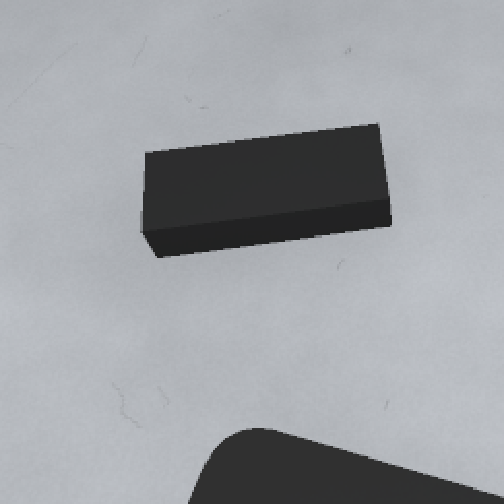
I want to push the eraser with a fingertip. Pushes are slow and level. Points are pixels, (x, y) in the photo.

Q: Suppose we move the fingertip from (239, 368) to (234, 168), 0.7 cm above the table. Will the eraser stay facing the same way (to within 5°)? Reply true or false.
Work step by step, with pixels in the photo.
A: In the photo, it goes mostly up.
The center of mass is at (270, 189). Projected to the push's height, it's at (268, 185).
The push's line passes left of the center of mass.
Pushing up, left of the center of mass, turns it clockwise.
Answer: false
